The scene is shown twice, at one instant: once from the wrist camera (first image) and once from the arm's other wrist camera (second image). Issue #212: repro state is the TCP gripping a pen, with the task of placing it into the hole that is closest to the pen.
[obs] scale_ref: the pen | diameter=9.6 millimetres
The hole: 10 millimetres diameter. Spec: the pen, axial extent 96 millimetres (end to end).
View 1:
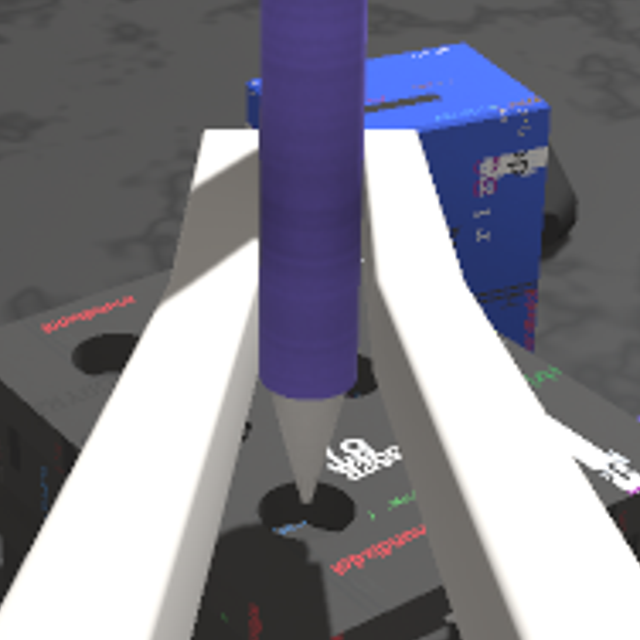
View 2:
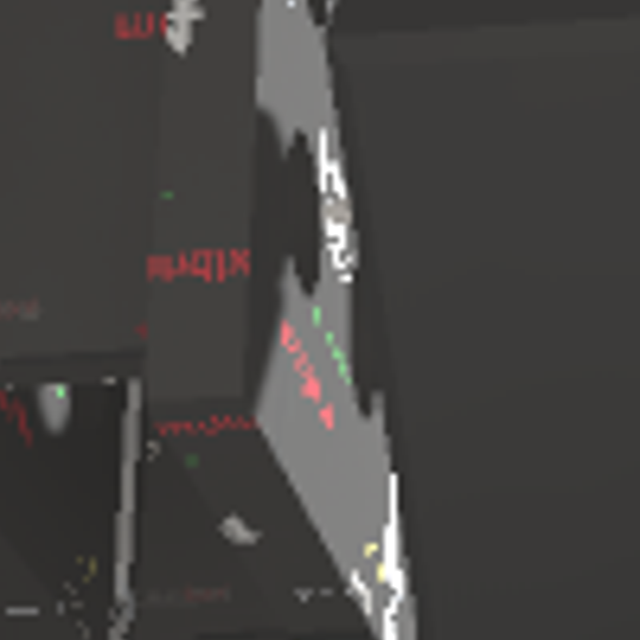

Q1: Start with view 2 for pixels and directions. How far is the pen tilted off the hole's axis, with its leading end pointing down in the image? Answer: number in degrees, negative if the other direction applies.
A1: 0
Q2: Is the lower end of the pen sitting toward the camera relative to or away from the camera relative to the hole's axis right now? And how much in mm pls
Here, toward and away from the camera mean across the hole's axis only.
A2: 0 mm
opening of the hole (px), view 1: (306, 509)
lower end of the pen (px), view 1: (306, 500)
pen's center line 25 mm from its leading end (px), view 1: (309, 285)
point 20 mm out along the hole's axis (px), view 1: (308, 340)
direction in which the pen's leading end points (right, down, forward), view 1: [0.00, 0.89, 0.46]
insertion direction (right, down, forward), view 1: [0.00, 0.89, 0.46]
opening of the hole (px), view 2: (304, 213)
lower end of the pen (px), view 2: (324, 212)
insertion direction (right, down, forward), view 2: [-1.00, 0.06, 0.03]
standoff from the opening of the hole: 1 mm
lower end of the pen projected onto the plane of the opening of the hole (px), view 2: (304, 214)
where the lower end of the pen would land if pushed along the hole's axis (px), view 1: (306, 510)
